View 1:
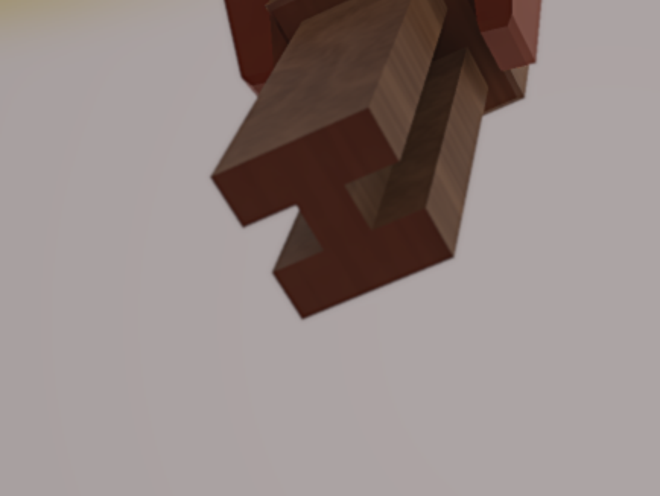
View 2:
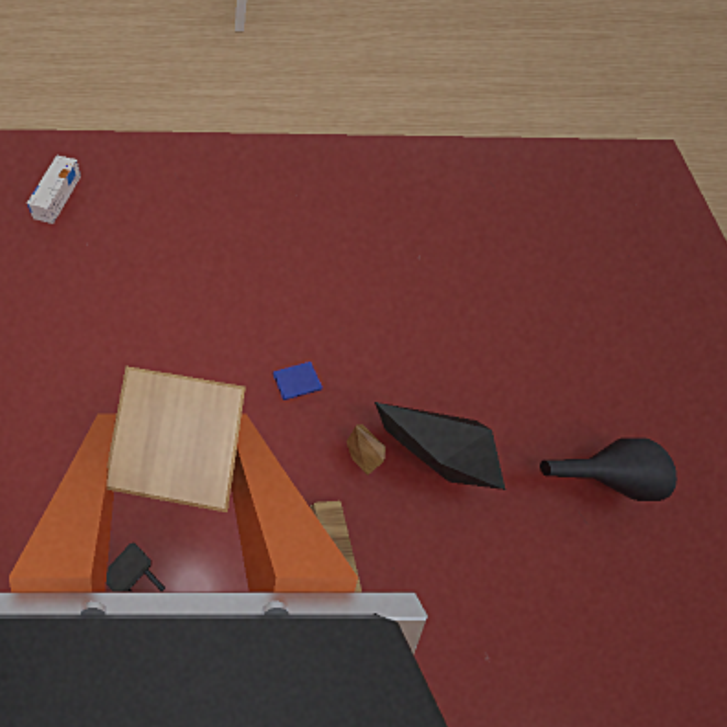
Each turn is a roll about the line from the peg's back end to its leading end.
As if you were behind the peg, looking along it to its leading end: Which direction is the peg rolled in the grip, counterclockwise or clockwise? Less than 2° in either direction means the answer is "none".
Clockwise
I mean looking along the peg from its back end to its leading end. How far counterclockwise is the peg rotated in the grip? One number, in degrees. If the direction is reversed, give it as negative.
-10
